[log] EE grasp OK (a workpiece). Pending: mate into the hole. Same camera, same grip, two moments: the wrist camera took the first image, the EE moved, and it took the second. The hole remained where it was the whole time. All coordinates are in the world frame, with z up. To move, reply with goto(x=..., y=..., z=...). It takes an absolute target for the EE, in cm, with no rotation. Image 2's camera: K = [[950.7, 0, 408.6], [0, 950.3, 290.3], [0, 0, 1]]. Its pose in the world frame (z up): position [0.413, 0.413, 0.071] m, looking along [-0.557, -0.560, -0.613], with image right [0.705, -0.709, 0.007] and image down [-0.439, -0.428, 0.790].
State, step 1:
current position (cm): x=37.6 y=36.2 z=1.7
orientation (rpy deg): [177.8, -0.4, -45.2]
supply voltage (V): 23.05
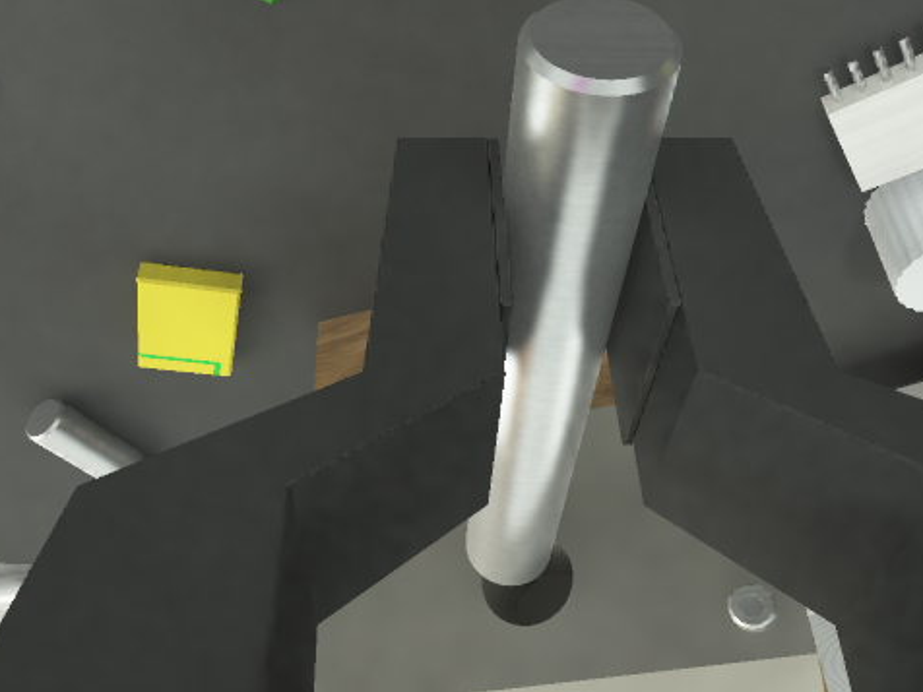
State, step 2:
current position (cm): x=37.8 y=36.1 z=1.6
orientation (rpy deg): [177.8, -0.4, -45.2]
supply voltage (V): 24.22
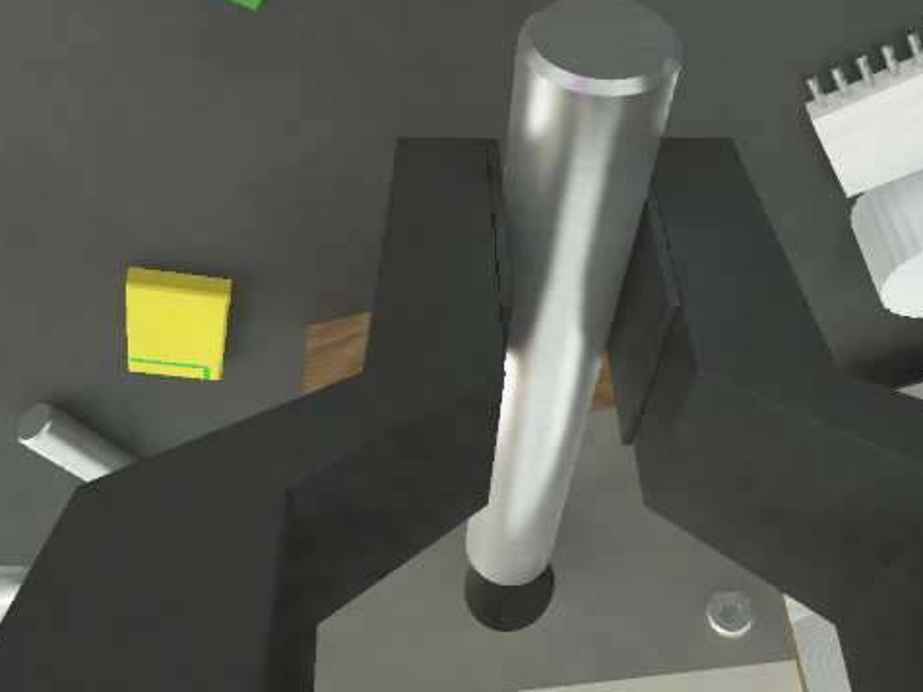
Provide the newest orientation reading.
[177.8, -0.4, -45.2]
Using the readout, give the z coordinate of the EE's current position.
1.6
